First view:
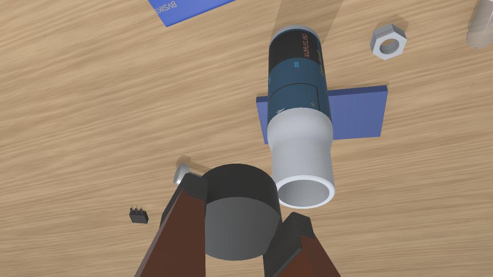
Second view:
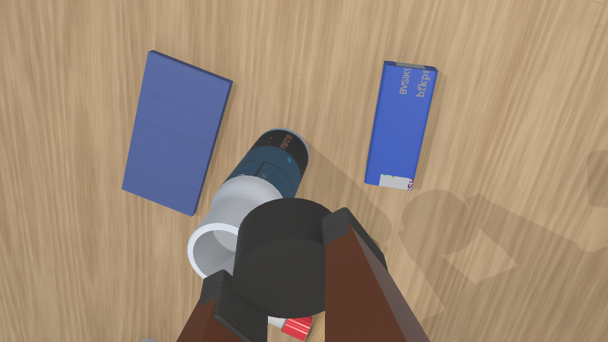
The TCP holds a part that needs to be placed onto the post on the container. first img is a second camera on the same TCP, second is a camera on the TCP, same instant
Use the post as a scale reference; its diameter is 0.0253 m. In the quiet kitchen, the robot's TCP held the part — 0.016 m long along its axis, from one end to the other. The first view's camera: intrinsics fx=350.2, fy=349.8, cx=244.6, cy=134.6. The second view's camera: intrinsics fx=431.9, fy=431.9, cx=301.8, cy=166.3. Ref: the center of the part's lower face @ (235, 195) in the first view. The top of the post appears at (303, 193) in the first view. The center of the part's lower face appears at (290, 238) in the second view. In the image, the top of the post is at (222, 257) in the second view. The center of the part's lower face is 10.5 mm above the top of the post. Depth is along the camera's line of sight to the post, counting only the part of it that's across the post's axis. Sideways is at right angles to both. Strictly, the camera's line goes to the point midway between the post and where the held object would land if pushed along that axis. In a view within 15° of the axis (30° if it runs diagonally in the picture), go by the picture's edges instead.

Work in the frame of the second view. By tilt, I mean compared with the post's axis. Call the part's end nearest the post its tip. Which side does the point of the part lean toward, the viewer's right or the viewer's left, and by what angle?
The viewer's left, 15°
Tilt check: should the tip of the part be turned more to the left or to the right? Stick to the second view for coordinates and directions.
right
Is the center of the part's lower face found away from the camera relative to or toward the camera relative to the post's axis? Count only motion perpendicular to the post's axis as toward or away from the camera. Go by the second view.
Toward
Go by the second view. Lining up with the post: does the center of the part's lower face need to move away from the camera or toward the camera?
Away
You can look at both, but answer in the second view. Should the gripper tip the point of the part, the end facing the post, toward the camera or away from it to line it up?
Away from it
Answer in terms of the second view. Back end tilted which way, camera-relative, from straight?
Away from the camera.
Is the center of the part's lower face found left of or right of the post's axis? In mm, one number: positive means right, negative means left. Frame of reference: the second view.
+16.3
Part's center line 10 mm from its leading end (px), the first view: (236, 217)
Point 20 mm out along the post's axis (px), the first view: (306, 241)
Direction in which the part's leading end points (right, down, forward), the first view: [-0.03, -0.56, 0.83]
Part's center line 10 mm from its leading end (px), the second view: (290, 264)
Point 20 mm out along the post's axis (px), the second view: (200, 296)
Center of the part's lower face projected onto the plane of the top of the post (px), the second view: (296, 220)
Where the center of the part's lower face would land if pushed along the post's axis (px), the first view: (237, 171)
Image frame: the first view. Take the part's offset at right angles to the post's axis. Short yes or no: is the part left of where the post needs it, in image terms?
Yes
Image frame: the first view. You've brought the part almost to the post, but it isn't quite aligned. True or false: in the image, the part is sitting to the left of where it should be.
True
